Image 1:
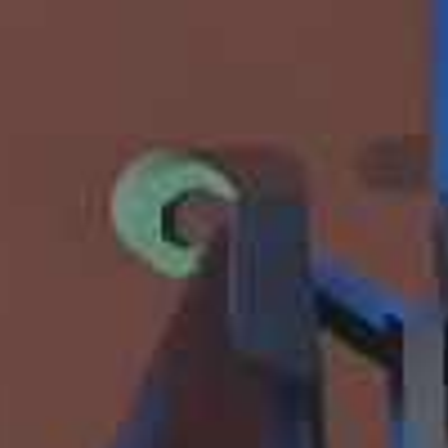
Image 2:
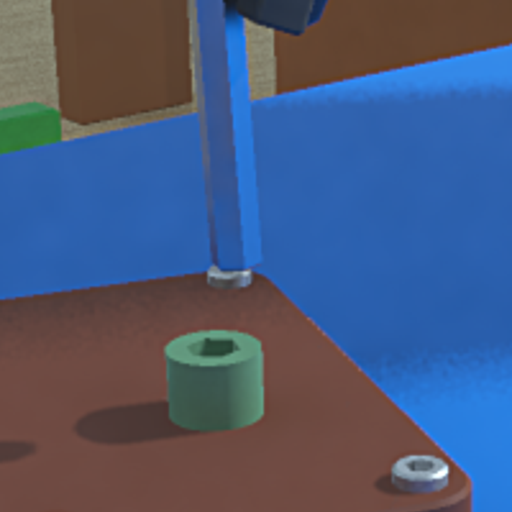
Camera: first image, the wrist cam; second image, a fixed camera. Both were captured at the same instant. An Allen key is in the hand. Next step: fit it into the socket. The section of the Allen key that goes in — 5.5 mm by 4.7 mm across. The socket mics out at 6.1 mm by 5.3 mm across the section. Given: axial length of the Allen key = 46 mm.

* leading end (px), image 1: (199, 214)
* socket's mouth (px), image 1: (188, 220)
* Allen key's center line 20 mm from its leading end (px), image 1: (289, 268)
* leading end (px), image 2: (237, 265)
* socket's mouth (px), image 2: (213, 347)
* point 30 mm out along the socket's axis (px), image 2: (200, 69)
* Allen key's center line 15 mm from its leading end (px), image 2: (225, 124)
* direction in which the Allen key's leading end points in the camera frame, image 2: [0.07, 0.88, 0.46]
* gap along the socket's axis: 10.0 mm
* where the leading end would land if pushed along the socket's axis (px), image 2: (240, 354)
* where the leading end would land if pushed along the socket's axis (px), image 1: (165, 190)

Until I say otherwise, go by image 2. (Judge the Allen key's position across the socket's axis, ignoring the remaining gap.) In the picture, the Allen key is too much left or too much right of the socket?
Too much right

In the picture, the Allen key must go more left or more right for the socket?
More left

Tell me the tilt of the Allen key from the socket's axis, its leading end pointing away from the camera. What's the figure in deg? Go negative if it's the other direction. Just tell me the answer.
+1

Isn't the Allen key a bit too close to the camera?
Yes

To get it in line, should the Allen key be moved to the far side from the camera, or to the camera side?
To the far side from the camera, 2.2 mm.

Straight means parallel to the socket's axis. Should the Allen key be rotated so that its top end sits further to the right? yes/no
yes

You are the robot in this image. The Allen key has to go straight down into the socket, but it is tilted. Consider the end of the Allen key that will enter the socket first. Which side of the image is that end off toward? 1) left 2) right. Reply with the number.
2

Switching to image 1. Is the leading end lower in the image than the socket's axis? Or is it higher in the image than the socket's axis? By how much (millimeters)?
2.9 mm higher

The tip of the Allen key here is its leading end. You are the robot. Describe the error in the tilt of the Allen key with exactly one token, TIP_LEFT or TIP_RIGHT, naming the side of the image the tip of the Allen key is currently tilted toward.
TIP_LEFT
